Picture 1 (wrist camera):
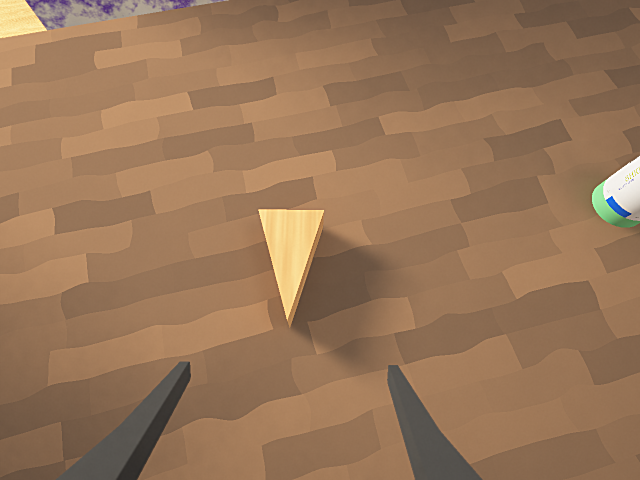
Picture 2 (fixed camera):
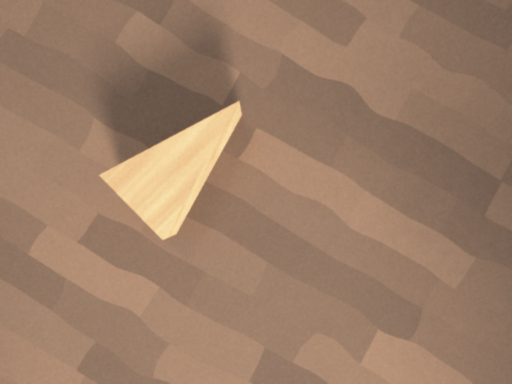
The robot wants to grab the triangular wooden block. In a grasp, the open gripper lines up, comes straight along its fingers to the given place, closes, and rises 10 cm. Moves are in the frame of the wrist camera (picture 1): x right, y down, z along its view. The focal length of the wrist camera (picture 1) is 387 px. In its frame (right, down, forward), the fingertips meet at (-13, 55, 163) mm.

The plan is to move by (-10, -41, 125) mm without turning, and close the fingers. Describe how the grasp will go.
The fingers miss it, and close on air.

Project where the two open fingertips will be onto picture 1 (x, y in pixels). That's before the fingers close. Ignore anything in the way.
(233, 257) and (345, 260)

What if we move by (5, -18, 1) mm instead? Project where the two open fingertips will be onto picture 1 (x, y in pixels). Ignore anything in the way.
(202, 325) and (398, 329)

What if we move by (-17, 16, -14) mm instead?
(133, 423) and (348, 427)

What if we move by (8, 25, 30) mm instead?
(226, 398) and (392, 401)

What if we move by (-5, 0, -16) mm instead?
(163, 383) and (382, 387)

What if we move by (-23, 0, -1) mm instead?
(134, 369) and (333, 373)

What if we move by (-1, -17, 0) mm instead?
(188, 328) and (385, 331)
